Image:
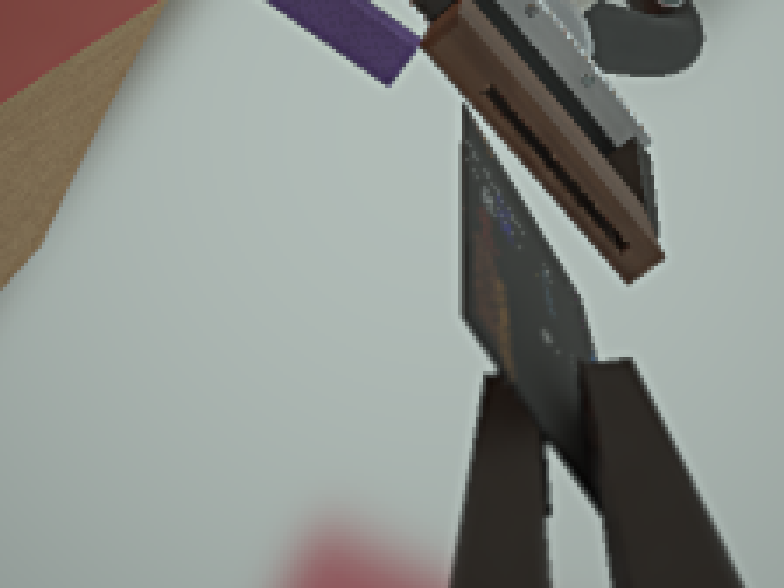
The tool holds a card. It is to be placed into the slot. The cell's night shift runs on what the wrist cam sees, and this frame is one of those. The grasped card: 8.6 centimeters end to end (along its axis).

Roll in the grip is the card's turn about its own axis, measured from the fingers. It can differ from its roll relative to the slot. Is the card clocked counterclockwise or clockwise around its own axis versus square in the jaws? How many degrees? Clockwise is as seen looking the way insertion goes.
counterclockwise, 23°
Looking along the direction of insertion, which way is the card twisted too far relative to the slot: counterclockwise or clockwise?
clockwise
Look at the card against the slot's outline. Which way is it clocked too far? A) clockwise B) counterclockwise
A
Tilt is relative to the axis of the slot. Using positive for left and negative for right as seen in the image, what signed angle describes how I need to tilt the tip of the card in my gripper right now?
-2°
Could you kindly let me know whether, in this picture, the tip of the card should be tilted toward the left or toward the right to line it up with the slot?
The tip should be tilted toward the right.
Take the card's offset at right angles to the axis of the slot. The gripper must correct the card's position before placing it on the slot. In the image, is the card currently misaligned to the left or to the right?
To the left
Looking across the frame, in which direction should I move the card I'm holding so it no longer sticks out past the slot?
To the right.
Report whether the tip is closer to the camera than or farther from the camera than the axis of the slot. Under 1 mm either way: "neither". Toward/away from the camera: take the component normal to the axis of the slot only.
closer
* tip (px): [525, 205]
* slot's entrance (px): [559, 172]
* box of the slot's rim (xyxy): [483, 85, 628, 252]
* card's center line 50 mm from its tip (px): [547, 324]
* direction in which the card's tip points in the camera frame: [0.02, -0.30, 0.95]
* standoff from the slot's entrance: 24.0 mm
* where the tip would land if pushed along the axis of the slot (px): [521, 168]
